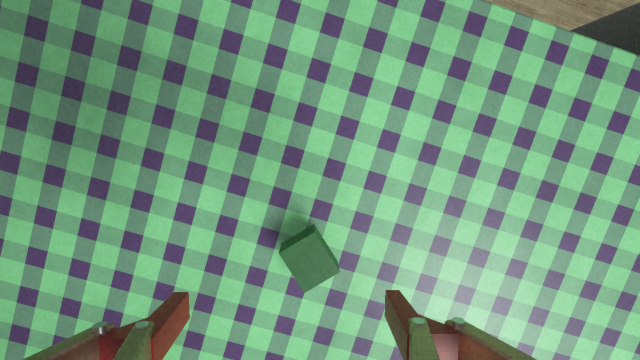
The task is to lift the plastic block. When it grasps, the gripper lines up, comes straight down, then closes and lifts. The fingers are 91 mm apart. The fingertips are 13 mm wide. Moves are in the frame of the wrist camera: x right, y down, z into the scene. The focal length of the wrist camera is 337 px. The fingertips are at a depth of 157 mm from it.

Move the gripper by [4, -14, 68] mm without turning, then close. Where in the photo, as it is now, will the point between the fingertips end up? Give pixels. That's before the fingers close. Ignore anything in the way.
[303, 245]

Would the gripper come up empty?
No.

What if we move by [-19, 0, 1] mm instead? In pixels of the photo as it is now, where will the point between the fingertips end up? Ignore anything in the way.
[246, 303]

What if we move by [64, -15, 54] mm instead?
[399, 248]
